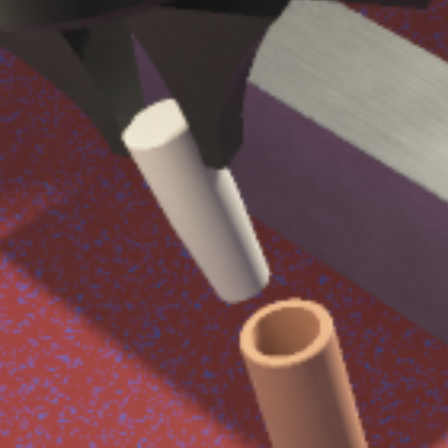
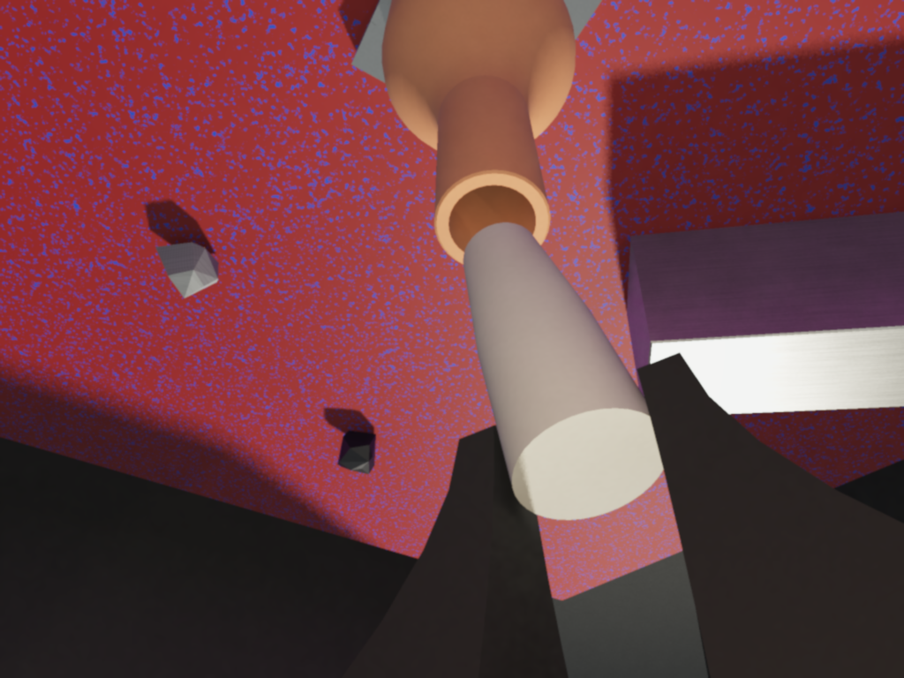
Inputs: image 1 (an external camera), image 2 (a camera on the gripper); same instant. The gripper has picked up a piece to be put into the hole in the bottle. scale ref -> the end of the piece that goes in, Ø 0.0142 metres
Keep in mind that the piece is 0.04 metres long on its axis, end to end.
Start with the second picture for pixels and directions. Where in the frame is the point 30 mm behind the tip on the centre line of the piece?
(561, 398)
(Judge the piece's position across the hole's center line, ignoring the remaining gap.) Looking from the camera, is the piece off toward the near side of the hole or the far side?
Near side
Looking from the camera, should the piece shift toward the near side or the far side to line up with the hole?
Far side
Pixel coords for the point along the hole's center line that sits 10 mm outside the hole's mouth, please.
(495, 259)
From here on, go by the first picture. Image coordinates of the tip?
(243, 283)
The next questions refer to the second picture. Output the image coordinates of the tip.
(500, 257)
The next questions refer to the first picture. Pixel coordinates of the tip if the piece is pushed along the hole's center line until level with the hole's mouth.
(263, 344)
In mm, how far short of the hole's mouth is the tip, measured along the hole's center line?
17.1 mm
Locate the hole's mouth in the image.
(285, 331)
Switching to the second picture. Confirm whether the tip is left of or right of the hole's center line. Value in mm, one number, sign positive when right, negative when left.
+0.9
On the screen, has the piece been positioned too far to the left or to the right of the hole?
It has been positioned too far to the right.
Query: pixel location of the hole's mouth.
(492, 224)
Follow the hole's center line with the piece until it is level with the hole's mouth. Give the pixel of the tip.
(494, 196)
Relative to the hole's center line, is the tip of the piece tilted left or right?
Left
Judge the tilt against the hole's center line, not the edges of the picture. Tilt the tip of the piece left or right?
Right
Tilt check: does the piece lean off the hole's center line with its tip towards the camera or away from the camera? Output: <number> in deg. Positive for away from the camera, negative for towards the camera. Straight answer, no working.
+5
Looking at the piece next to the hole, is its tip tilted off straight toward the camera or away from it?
Its tip is tilted off away from the camera.
